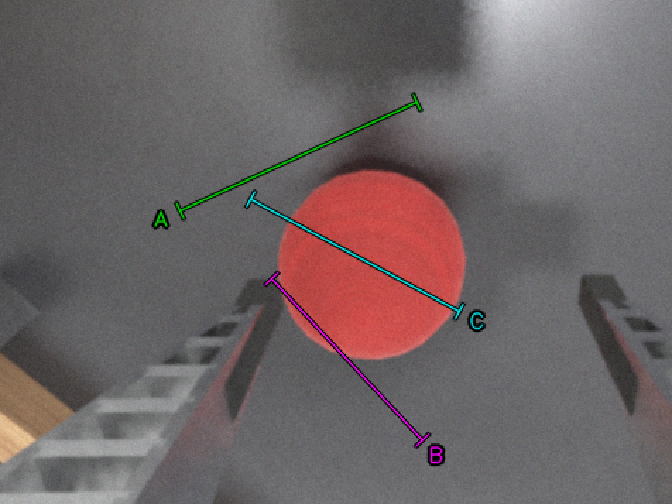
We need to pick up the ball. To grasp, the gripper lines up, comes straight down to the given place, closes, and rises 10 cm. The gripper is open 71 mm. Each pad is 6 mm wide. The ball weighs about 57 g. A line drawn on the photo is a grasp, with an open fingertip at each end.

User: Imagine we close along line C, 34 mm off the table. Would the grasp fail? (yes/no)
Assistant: no
